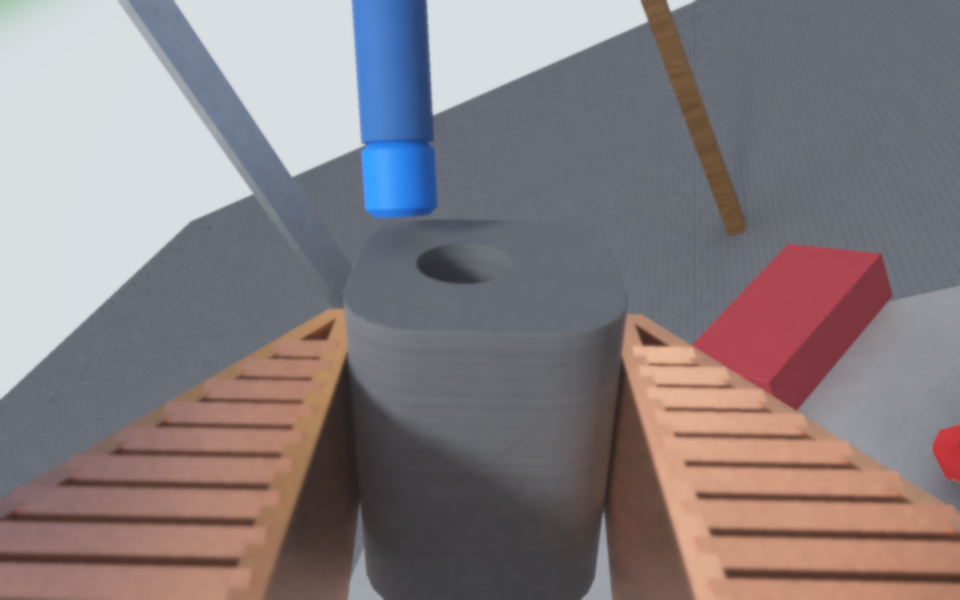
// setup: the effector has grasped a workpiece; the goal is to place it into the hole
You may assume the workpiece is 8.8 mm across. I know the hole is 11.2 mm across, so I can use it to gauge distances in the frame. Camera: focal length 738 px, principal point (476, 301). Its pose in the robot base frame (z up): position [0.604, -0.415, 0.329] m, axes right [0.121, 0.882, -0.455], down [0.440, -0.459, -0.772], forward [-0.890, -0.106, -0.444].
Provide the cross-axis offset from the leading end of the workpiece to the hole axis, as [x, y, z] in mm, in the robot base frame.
[7.2, 6.0, -3.4]
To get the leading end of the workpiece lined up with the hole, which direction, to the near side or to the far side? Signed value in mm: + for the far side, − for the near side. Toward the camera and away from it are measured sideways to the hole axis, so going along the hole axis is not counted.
-6.8
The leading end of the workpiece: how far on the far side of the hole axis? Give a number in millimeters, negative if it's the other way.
6.8
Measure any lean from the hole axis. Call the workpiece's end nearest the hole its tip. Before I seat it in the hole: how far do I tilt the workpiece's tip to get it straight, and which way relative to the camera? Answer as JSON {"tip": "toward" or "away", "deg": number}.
{"tip": "away", "deg": 19}
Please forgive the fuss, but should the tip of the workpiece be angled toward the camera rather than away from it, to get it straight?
No
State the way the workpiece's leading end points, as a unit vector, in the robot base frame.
[0.30, -0.43, -0.85]
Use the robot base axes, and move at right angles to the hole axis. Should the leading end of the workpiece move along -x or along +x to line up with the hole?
+x
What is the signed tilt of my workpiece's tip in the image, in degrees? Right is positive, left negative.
2°
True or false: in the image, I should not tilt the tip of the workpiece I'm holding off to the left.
False
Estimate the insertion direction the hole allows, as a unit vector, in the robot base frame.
[-0.03, -0.46, -0.89]
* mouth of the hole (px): (464, 262)
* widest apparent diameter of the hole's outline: 96 px
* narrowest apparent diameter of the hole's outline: 40 px
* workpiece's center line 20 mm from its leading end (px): (392, 45)
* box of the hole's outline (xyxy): [416, 243, 512, 284]
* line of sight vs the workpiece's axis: 88°
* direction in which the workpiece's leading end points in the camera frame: [0.04, 0.99, 0.15]
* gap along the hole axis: 3.2 mm
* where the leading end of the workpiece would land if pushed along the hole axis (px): (403, 240)
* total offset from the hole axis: 10.0 mm
